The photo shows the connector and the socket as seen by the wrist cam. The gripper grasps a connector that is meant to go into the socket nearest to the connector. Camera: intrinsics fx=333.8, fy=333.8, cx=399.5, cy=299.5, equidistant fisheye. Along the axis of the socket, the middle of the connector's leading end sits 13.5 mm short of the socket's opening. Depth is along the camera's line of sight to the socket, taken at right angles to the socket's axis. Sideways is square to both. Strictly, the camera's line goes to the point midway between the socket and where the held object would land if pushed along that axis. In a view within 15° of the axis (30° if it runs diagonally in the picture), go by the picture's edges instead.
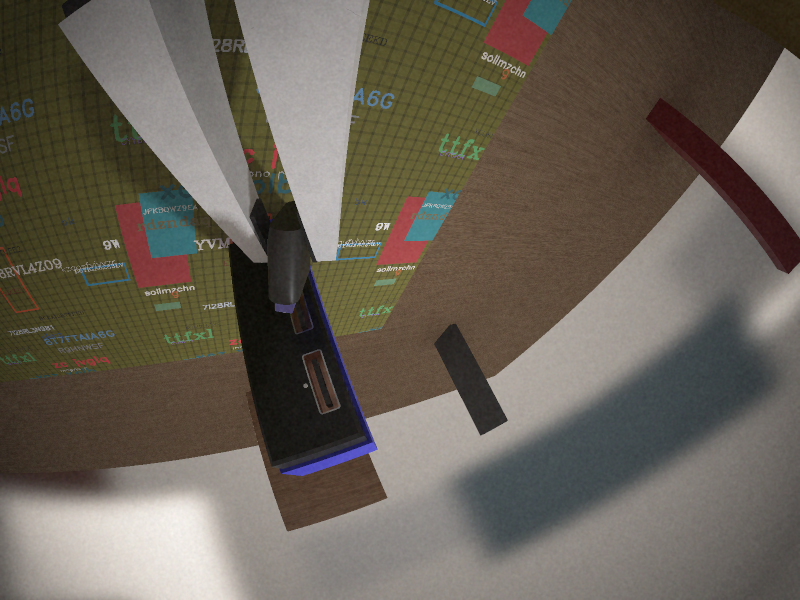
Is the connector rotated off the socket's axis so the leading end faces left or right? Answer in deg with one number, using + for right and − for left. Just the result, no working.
-22.2
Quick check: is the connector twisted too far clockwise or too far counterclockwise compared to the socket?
clockwise
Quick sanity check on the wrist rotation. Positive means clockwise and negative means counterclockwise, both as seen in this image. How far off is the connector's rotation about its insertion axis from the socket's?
22.8°
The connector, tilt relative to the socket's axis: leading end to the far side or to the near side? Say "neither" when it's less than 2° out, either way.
near side
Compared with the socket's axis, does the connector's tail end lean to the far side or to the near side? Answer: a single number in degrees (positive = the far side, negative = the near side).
14.5
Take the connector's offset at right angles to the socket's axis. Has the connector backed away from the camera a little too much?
No
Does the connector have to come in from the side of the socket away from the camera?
No
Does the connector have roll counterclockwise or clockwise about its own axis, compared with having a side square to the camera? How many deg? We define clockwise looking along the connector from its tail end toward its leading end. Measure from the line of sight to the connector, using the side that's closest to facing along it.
clockwise, 12.9°
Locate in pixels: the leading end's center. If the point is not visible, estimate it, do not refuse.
(290, 294)
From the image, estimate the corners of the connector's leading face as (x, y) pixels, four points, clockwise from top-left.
(289, 277), (304, 279), (292, 314), (274, 311)
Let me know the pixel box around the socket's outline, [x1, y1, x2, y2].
[284, 282, 312, 333]
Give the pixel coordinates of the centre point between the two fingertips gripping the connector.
(296, 254)
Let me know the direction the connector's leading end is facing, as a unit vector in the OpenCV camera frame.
[-0.19, 0.80, 0.56]
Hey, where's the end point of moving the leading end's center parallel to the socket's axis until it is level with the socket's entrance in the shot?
(298, 308)
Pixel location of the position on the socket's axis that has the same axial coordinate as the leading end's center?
(290, 291)
